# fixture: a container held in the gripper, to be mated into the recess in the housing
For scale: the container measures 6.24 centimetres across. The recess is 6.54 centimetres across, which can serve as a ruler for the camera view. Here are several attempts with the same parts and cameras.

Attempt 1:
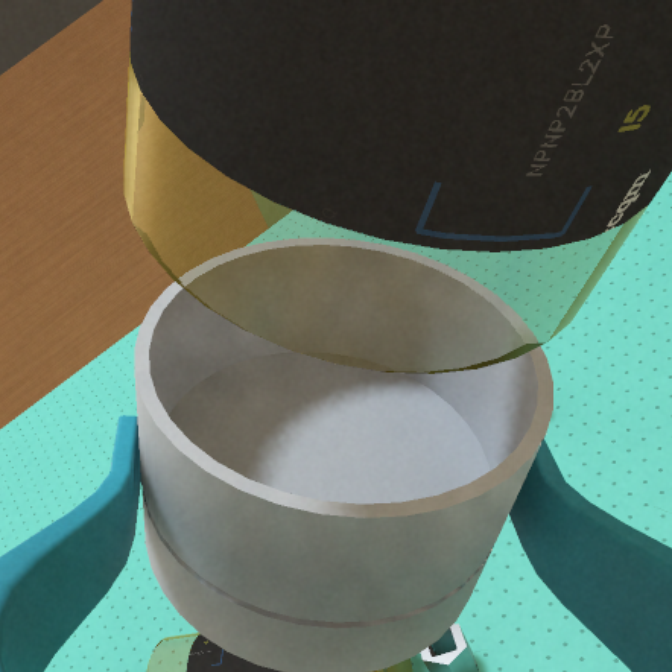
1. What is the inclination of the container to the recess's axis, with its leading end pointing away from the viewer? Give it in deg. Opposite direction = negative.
4
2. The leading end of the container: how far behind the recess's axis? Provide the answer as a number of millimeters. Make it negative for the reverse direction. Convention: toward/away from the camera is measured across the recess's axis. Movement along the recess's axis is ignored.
-9
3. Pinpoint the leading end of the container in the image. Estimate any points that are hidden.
[356, 208]
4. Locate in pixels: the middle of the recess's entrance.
[340, 354]

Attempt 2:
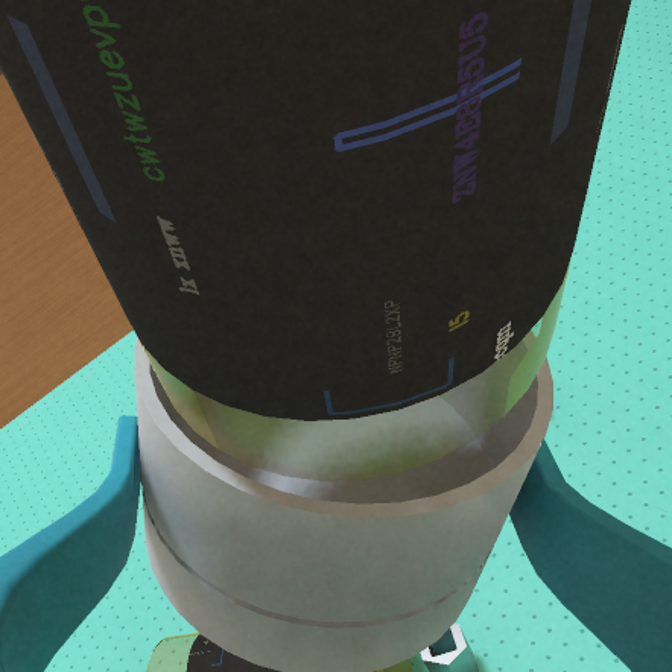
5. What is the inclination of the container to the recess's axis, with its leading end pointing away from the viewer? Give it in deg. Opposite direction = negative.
17
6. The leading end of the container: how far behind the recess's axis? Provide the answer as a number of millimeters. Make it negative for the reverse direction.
-3
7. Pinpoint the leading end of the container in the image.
[343, 309]
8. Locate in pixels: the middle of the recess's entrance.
[340, 354]

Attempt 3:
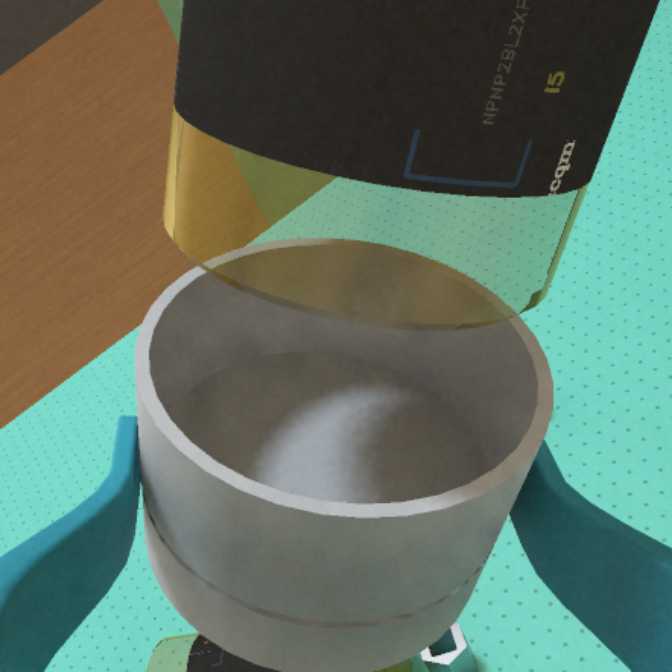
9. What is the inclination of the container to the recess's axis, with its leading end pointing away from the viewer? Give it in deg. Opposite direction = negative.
-15
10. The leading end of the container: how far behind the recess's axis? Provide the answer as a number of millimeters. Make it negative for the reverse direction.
9
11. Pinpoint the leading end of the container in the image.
[350, 250]
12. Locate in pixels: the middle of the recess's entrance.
[340, 354]

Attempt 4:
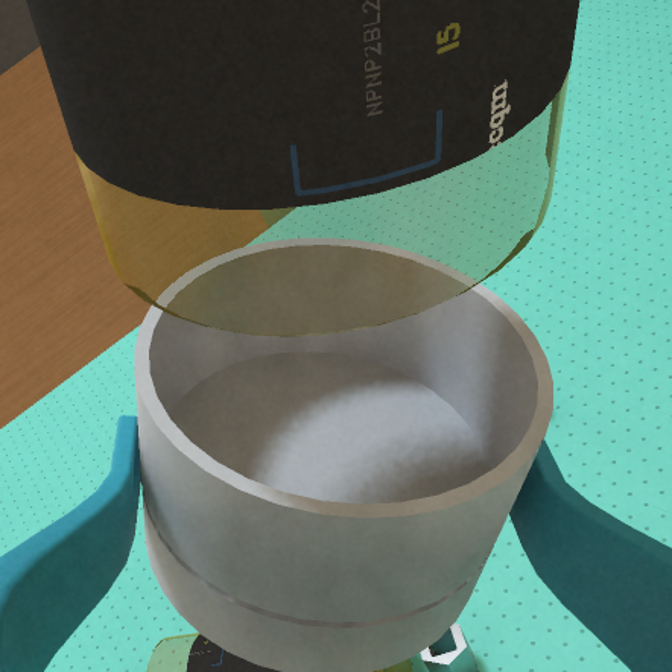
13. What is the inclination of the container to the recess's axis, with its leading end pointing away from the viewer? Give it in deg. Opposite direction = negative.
2
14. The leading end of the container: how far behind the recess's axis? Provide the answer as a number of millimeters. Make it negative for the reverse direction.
-2
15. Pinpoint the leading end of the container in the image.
[317, 202]
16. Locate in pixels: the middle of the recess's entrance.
[340, 354]

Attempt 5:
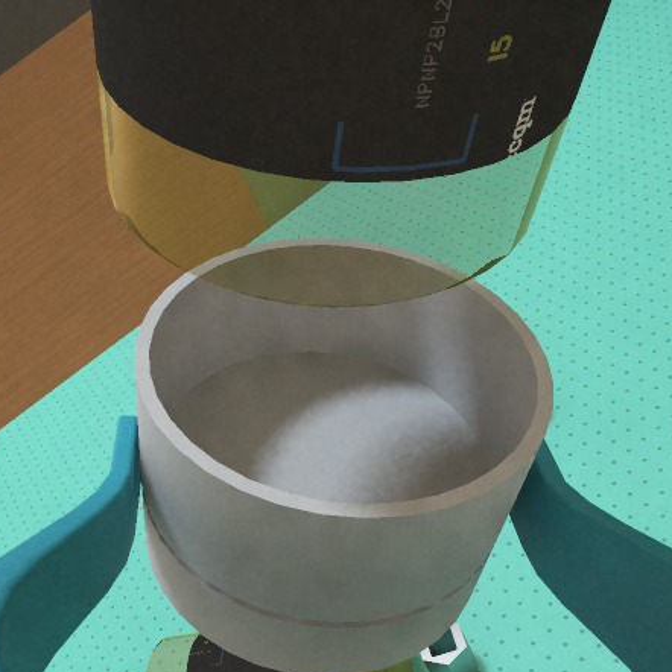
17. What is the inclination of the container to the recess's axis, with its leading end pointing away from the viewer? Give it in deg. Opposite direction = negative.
2
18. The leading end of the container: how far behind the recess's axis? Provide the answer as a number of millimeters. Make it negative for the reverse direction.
5
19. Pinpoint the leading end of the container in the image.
[316, 180]
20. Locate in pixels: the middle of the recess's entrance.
[340, 354]

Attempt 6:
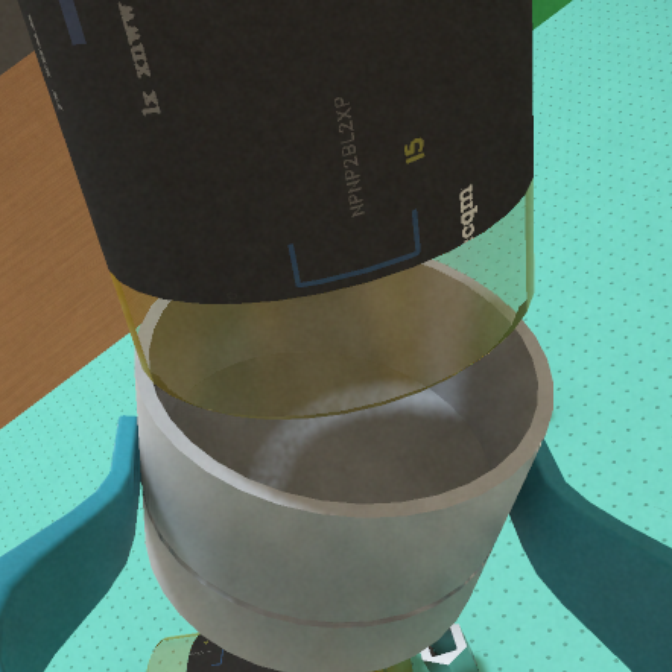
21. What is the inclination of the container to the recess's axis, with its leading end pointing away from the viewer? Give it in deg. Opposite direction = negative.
-8
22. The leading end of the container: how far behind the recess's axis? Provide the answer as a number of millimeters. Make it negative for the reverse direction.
-2
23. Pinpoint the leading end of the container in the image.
[326, 311]
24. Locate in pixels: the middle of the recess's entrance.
[340, 354]

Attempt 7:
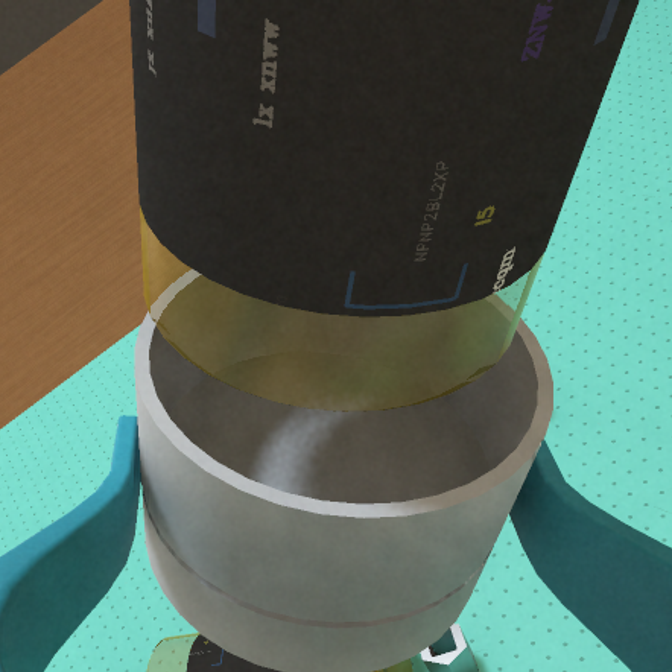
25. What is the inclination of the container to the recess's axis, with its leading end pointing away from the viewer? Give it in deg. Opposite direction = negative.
0
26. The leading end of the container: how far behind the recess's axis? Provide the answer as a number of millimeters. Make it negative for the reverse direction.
7
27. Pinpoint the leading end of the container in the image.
[326, 290]
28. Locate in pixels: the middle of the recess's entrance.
[340, 354]

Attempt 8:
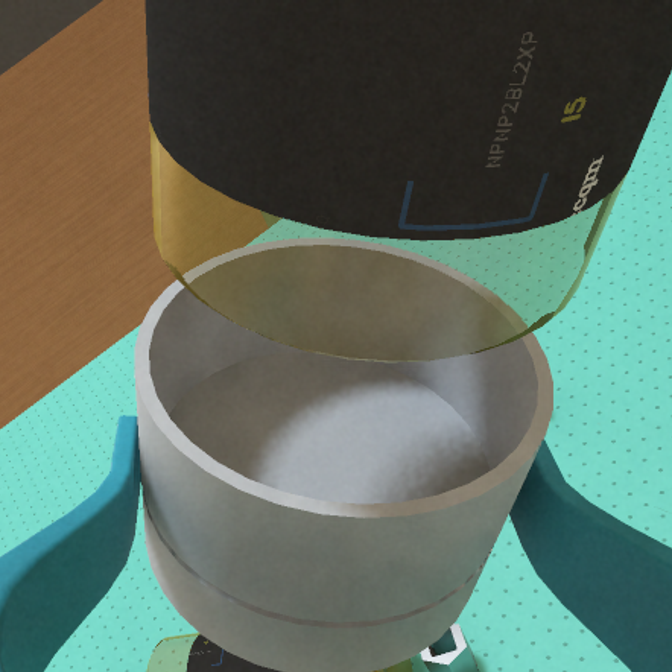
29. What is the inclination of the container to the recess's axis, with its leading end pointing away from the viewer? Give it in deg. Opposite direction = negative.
0
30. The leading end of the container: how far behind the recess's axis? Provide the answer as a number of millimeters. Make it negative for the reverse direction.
0
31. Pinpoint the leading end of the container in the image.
[362, 232]
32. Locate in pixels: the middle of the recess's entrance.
[340, 354]
